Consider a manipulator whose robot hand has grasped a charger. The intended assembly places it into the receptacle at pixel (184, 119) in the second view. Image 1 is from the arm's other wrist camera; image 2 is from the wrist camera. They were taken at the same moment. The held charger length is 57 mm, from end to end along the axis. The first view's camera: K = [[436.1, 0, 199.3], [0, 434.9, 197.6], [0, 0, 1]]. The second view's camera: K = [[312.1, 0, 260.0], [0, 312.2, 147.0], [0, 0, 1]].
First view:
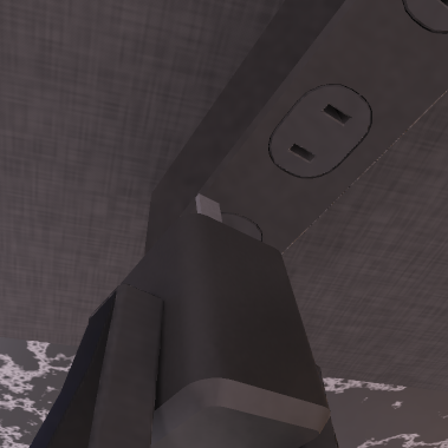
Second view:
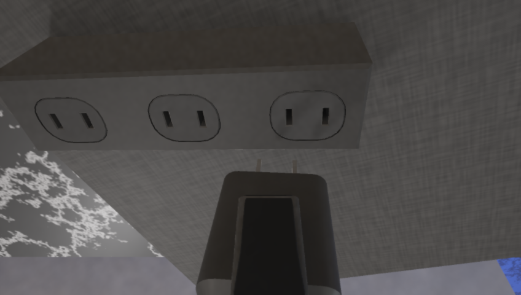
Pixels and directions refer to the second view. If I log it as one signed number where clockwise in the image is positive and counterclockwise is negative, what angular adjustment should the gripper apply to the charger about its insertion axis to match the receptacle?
-3°

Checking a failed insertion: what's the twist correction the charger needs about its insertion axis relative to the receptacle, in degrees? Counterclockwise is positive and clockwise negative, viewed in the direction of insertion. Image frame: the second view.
3°

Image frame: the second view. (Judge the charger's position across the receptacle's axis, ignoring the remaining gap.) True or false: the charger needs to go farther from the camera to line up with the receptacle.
False

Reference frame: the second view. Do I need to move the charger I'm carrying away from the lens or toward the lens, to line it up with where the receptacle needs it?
I need to move it toward the lens.

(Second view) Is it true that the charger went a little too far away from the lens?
Yes

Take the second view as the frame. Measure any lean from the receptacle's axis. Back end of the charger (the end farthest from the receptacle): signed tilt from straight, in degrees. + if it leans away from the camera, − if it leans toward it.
-4°

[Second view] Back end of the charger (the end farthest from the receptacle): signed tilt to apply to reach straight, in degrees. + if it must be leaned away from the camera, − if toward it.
4°

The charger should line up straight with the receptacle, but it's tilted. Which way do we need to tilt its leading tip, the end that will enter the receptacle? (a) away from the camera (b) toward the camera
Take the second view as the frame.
b

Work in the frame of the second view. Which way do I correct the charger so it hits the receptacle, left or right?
left

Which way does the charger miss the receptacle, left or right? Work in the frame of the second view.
right

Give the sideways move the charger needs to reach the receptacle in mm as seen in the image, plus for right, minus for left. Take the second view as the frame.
-37 mm
